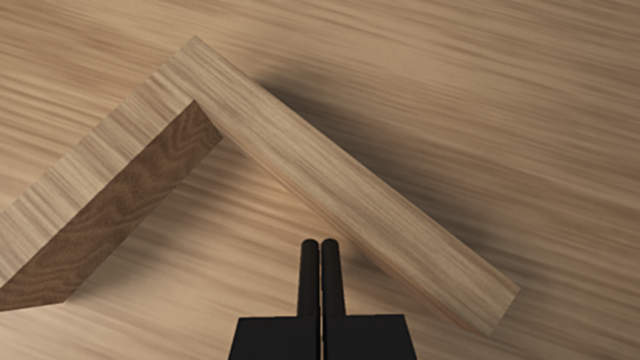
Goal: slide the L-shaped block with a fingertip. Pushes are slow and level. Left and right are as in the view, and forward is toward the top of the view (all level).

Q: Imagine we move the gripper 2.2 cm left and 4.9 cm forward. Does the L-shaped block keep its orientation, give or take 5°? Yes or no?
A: No

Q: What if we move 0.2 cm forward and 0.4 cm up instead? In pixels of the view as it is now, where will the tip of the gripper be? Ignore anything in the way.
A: (320, 250)

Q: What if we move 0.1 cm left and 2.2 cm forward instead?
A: (315, 183)
